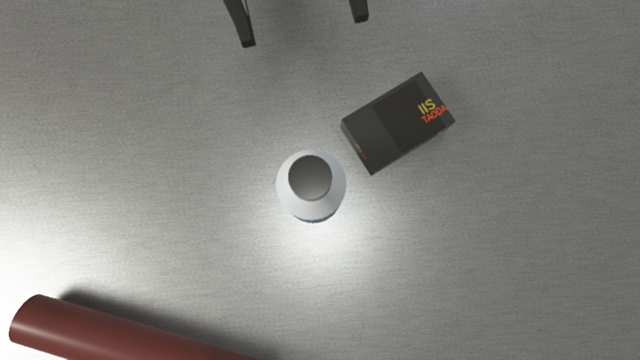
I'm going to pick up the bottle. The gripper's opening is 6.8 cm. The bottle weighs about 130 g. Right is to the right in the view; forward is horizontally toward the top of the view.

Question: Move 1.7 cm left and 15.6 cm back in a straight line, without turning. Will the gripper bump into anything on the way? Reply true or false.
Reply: true
